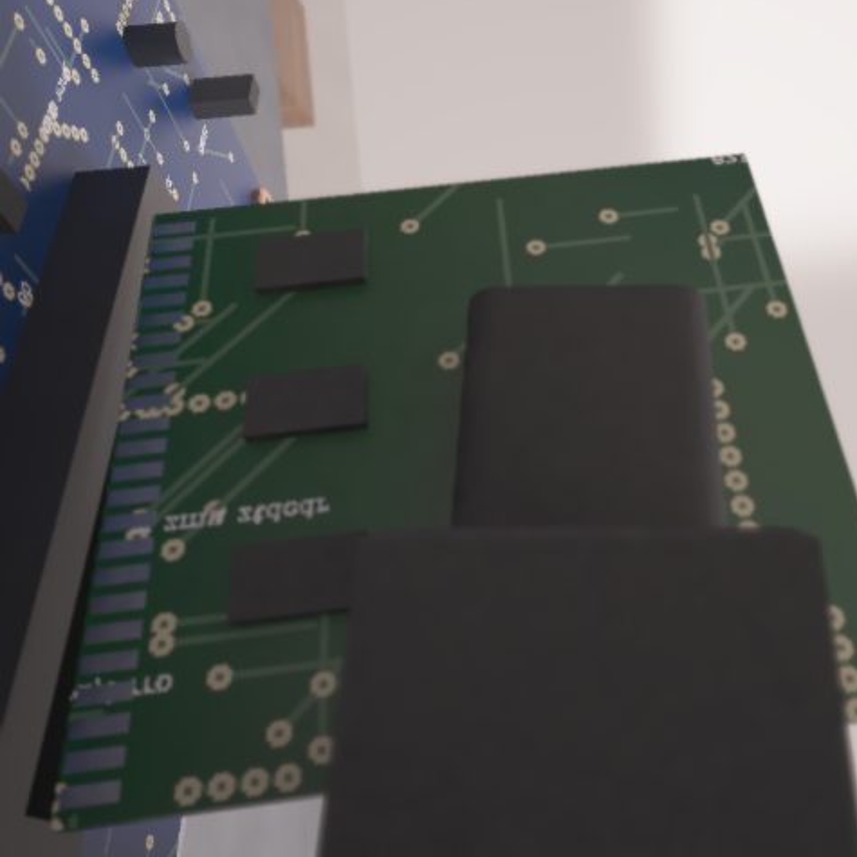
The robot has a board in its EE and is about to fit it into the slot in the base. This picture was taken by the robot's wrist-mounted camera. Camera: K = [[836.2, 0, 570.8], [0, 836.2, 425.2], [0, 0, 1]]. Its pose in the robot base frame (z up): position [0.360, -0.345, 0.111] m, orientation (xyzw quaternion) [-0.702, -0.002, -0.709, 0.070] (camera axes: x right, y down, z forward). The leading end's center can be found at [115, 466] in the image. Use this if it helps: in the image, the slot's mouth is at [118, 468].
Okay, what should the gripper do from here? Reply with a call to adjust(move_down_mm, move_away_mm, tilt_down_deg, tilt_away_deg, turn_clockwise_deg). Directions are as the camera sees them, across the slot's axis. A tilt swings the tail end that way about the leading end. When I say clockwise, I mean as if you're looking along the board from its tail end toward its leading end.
adjust(0.2, 4.1, 1, -2, 2)

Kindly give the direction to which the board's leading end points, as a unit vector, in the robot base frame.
[-0.03, -0.03, -1.00]

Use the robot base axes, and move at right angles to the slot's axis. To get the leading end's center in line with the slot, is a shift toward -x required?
No

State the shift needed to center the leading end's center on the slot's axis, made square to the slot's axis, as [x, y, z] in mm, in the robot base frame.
[4.1, 0.2, 0.0]
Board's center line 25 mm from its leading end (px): [449, 426]
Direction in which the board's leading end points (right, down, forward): [-0.99, 0.12, -0.05]
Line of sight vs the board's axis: 63.9 deg
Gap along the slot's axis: 1.9 mm
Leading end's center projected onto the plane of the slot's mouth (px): [89, 468]
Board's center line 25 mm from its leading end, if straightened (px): [449, 434]
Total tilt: 2.1 deg
